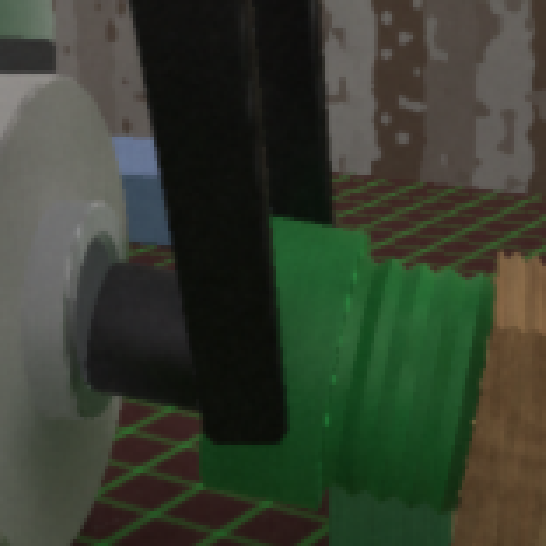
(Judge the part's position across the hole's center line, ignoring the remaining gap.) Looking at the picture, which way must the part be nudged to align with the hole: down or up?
Up
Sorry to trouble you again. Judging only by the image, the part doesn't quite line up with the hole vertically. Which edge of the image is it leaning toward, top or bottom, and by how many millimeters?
Bottom, 2 mm
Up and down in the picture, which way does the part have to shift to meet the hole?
Up
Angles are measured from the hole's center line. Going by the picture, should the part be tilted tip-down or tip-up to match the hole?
tip-down
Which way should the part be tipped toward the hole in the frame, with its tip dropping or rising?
dropping
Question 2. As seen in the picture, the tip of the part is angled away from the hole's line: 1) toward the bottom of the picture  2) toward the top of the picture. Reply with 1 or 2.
2
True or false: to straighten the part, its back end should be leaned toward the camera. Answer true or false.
true
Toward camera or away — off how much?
5 mm toward the camera.
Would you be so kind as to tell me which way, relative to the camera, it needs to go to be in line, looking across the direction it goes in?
Away from the camera
